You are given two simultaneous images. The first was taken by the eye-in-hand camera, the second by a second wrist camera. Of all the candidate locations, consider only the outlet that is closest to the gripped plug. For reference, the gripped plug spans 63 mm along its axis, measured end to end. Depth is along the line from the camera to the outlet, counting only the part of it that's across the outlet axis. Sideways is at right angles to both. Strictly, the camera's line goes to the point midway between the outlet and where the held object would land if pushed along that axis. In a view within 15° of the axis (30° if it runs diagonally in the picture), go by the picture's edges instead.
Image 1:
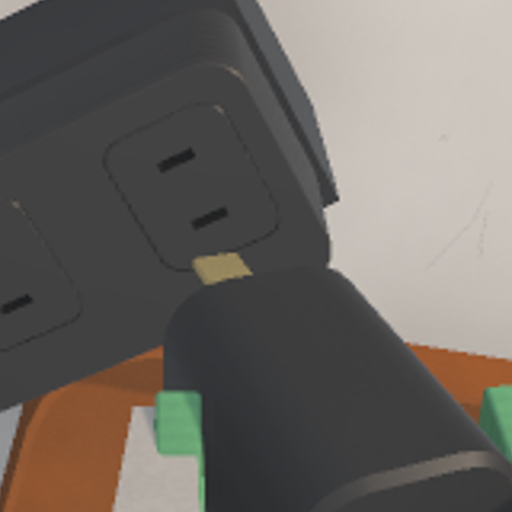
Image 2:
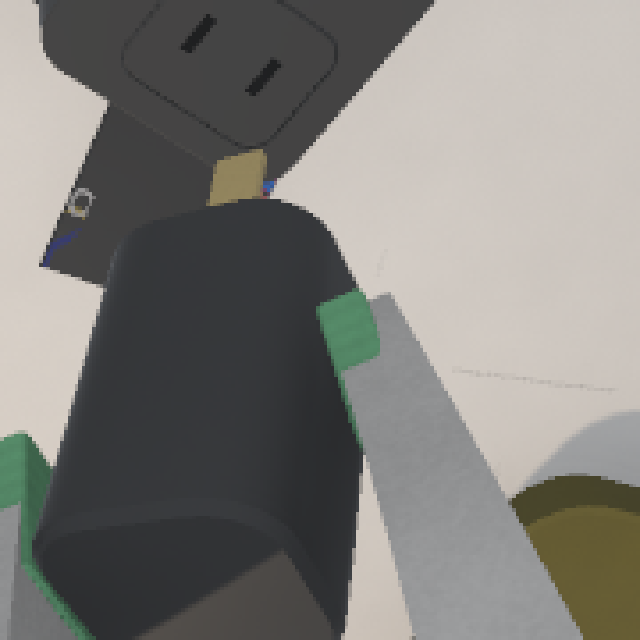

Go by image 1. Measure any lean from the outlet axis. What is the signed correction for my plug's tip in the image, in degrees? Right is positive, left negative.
17°
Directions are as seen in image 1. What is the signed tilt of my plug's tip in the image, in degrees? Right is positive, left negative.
-17°
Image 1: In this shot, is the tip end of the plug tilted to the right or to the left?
It's tilted to the left.
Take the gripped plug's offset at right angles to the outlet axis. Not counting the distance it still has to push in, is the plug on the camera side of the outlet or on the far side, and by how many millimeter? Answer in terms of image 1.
On the camera side, 1.7 mm.
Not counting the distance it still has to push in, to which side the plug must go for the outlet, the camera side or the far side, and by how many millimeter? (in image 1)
To the far side, 1.7 mm.
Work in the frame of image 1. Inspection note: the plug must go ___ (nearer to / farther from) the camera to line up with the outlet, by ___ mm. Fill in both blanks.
Farther from, 1.7 mm
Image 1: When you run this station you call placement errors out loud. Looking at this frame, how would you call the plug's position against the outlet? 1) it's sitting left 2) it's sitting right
2
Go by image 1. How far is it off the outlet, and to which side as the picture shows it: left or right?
2.3 mm to the right
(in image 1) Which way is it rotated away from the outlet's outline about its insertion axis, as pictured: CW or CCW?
CW
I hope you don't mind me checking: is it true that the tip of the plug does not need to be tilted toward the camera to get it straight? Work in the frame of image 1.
No
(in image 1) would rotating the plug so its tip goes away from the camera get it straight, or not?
no
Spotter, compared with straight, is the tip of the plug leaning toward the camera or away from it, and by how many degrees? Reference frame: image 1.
Away from the camera, 2°
